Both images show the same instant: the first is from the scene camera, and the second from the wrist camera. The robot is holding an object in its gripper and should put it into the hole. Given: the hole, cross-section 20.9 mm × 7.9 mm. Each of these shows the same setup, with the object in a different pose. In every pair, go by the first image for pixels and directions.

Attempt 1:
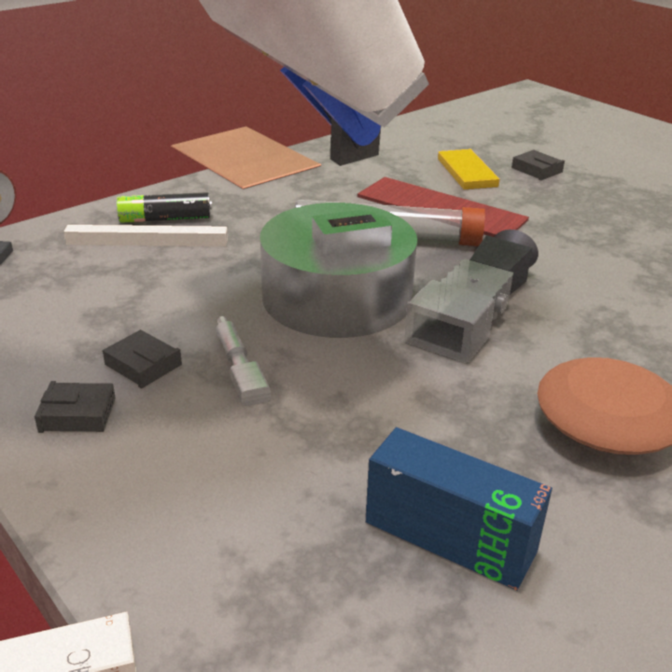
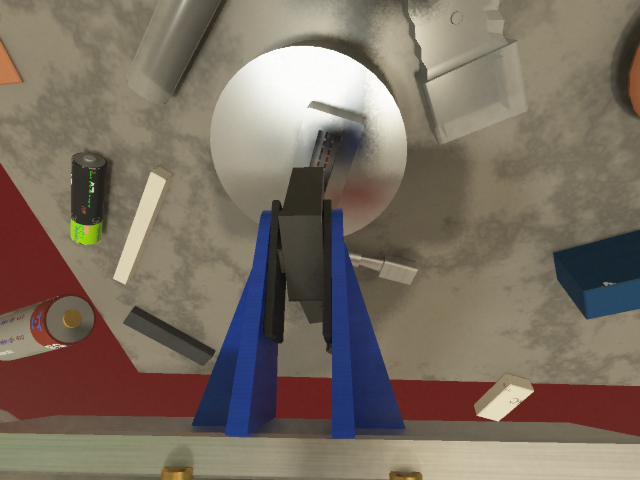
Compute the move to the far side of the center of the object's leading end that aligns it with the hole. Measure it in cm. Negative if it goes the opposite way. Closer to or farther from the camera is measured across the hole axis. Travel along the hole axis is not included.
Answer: 0.0
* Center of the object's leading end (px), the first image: (354, 157)
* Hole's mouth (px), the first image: (351, 220)
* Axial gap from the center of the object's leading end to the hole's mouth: 3.0 cm

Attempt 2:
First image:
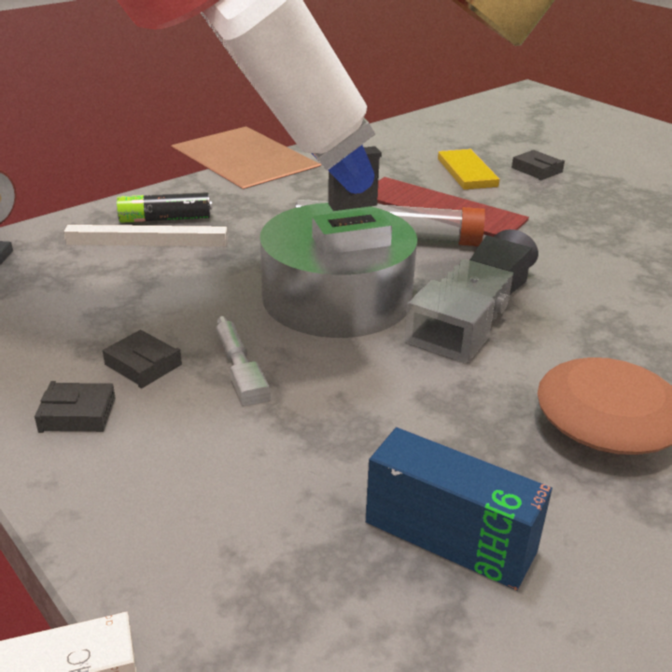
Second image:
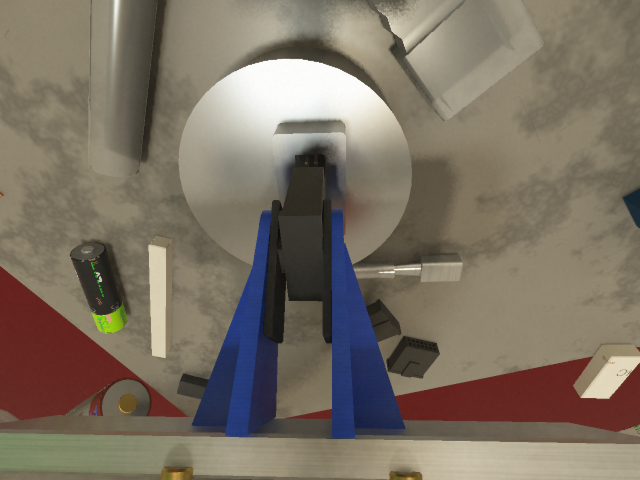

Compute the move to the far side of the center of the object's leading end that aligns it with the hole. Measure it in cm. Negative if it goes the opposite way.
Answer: 0.0
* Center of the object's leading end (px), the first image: (352, 205)
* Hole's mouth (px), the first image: (351, 220)
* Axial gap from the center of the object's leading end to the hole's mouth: 0.8 cm

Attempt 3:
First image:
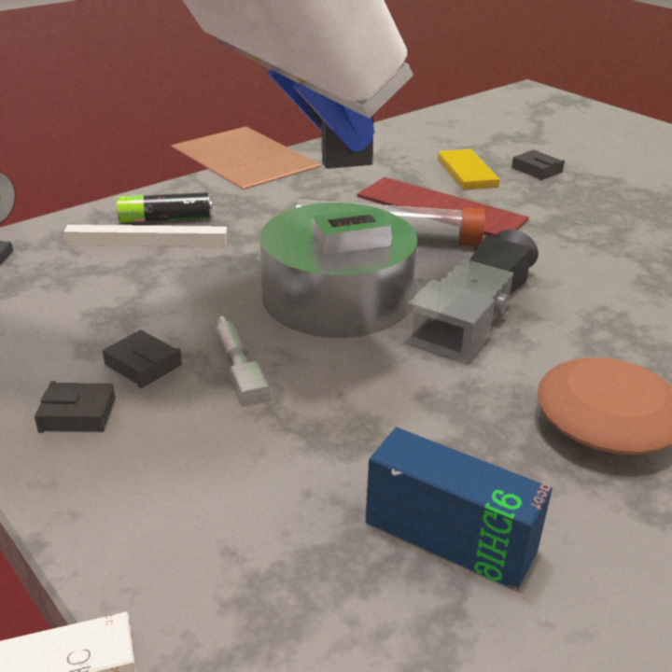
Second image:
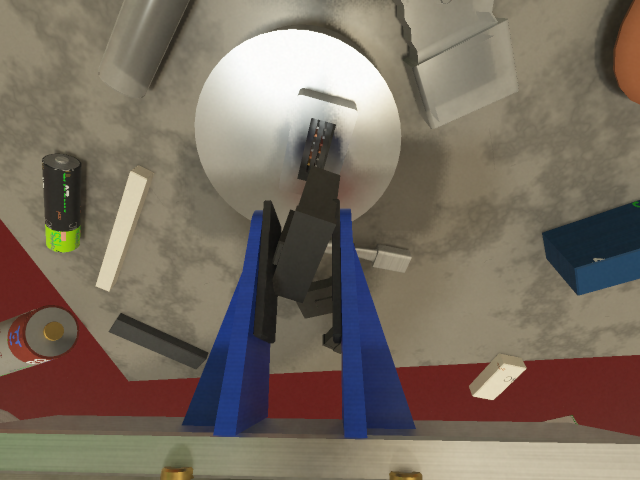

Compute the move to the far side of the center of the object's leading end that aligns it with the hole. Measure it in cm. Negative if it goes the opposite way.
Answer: 0.3
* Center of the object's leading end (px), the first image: (347, 164)
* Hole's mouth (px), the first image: (351, 220)
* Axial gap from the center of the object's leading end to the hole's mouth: 2.8 cm
